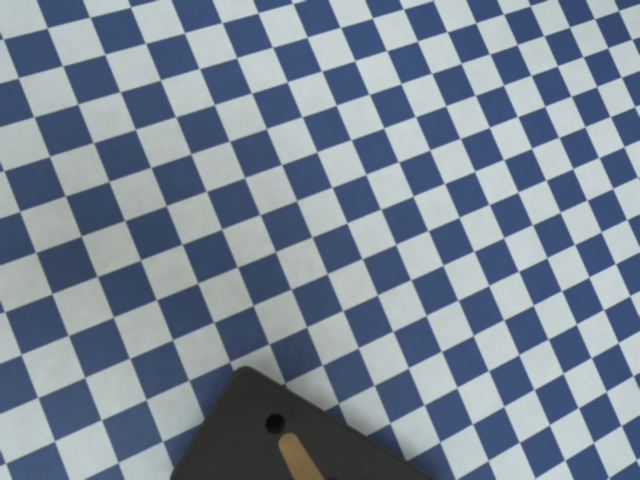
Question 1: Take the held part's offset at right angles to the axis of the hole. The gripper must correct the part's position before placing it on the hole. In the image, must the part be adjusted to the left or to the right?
To the left
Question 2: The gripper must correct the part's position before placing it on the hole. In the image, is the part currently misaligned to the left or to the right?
To the right
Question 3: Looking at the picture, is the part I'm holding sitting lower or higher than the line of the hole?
lower
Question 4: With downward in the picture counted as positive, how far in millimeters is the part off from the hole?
+1.8 mm
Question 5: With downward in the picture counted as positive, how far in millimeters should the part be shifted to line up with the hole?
-1.8 mm
